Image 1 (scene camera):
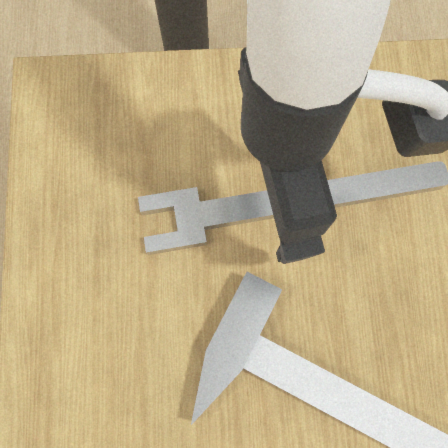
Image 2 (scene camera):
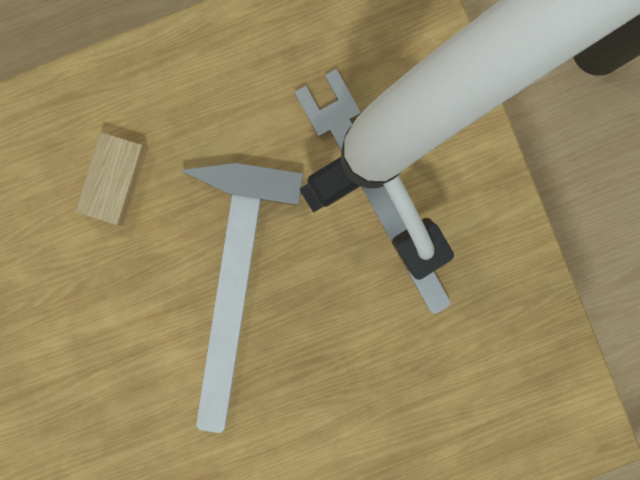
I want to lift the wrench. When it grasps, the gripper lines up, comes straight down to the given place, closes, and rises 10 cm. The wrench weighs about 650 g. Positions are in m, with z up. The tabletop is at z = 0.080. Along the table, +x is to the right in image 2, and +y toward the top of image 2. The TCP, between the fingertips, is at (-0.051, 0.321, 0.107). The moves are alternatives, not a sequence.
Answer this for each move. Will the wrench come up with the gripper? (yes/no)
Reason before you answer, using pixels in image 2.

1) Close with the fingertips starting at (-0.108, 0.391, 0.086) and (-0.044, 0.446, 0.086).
Open fingertips: (306, 103) and (370, 48)
Their height above the table: 0.006 m
Way in: a finger hits the wrench at (303, 100).
Answer: no

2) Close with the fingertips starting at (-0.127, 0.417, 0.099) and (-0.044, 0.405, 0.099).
Open fingertips: (287, 75) and (371, 87)
Their height above the table: 0.019 m
Way in: clear.
Between the pads: nothing. They close 0.006 m short of it.
Answer: no
